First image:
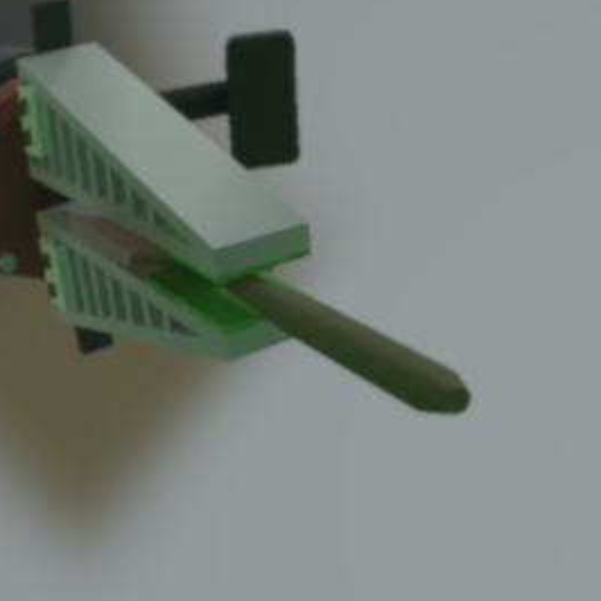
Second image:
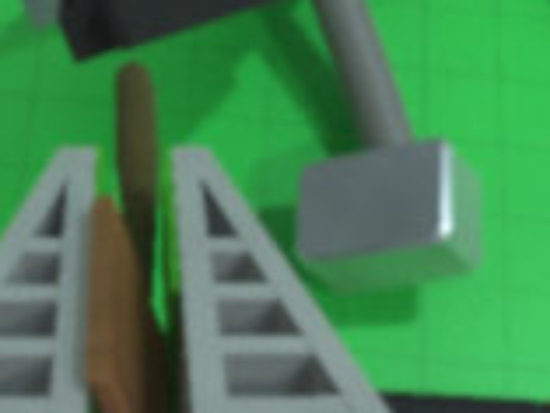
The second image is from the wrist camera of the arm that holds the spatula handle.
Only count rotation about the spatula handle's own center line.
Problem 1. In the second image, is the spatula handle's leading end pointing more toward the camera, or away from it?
Away

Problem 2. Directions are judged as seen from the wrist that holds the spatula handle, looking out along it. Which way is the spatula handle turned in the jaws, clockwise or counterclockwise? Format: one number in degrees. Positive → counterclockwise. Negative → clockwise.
18

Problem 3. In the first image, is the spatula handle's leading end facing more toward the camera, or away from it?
Toward
